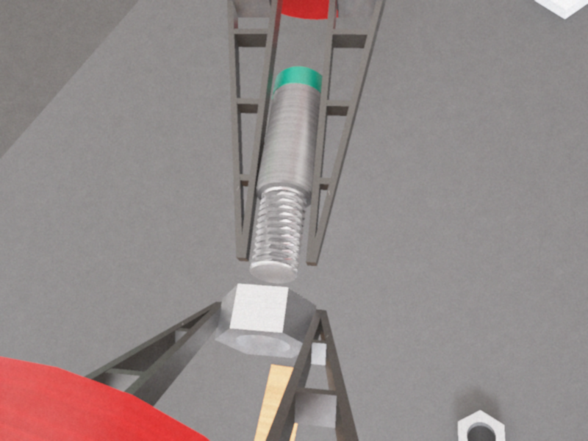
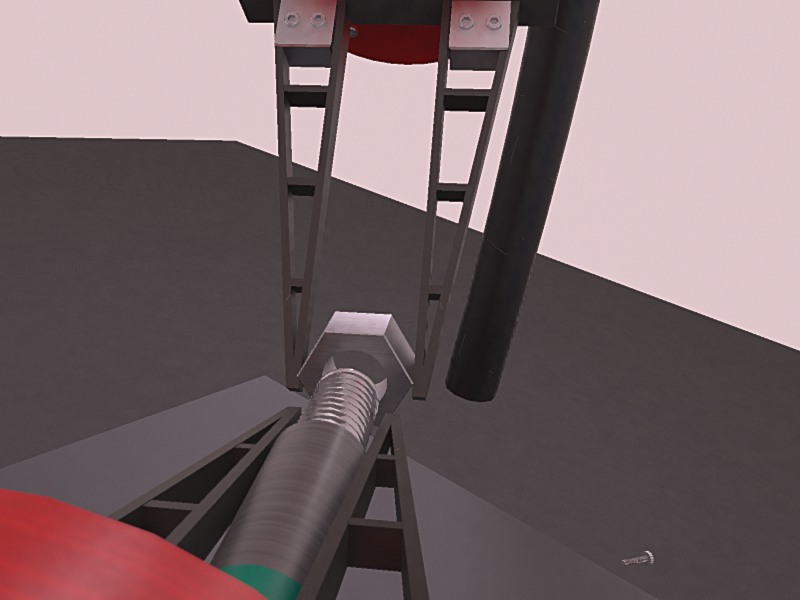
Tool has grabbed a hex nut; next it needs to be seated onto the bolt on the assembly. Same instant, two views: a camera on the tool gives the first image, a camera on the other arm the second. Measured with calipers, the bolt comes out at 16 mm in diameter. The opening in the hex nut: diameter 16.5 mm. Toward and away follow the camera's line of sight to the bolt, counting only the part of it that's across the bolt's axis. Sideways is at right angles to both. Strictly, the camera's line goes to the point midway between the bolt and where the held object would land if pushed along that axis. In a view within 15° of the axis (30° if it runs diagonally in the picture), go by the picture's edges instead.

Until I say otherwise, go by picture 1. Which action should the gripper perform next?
It's lined up and straight, so slide it straight on.
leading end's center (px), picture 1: (269, 301)
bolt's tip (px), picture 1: (273, 274)
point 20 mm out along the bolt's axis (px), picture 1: (264, 335)
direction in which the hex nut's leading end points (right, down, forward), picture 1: [0.12, -0.87, 0.48]
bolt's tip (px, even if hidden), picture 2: (347, 396)
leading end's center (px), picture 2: (354, 380)
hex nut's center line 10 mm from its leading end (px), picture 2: (361, 363)
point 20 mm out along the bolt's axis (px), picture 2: (361, 362)
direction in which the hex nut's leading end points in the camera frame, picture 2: [-0.12, 0.34, -0.93]
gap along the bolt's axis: 9.1 mm
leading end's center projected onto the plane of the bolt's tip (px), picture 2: (347, 396)
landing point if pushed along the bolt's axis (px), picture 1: (273, 274)
